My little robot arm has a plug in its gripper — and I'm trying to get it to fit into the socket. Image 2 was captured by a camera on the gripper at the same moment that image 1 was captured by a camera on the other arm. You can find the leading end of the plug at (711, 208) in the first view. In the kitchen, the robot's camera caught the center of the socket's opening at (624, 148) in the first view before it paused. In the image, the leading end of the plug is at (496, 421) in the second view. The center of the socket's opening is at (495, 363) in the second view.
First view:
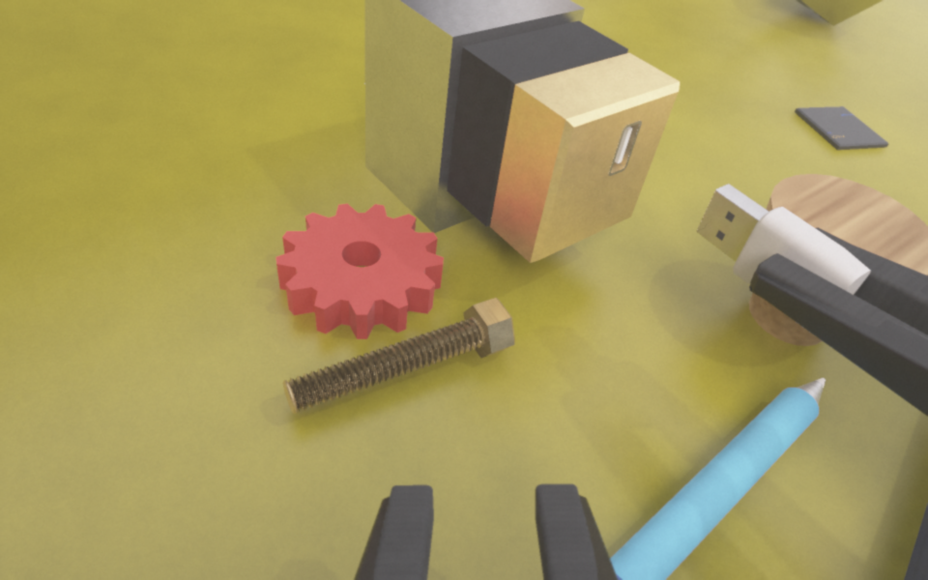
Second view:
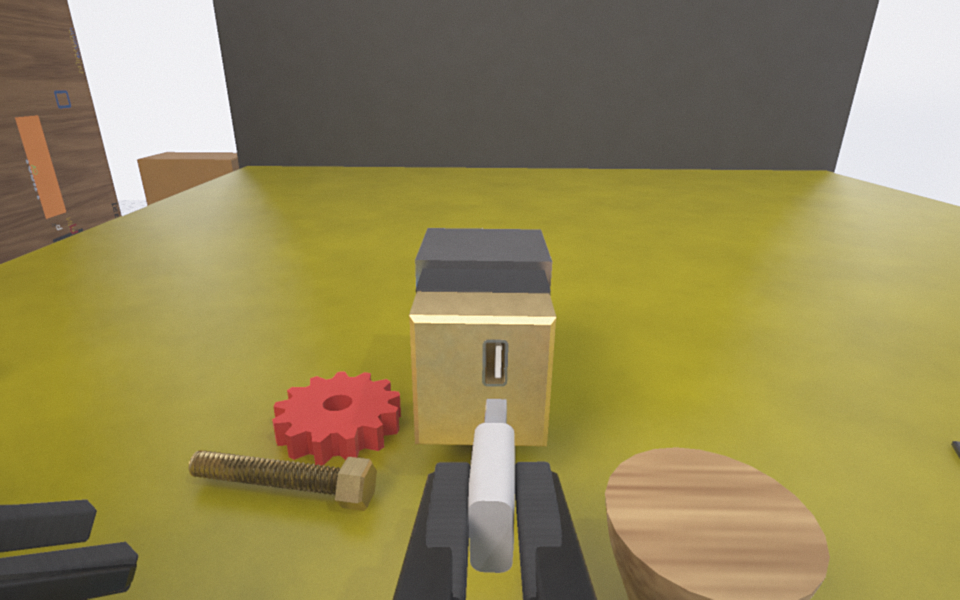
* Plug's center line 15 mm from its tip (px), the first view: (767, 248)
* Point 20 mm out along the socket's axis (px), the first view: (689, 193)
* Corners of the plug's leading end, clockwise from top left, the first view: (715, 189), (728, 183), (708, 225), (695, 231)
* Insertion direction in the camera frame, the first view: [-0.61, -0.61, 0.51]
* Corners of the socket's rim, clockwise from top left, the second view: (485, 342), (505, 342), (504, 384), (484, 383)
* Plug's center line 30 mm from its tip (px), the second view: (491, 525)
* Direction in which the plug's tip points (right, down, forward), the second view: [0.06, -0.39, 0.92]
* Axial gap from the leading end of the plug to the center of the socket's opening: 26.2 mm
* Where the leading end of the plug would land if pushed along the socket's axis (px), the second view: (495, 363)
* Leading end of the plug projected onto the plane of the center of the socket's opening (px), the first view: (624, 148)

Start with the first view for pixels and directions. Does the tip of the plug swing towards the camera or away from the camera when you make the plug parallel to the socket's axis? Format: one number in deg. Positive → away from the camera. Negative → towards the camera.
-2

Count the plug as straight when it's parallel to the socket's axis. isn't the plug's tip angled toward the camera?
no

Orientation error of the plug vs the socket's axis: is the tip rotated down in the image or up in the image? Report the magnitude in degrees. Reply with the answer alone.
Up, 2 deg

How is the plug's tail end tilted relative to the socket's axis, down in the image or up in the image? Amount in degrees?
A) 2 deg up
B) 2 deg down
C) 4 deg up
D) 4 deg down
B
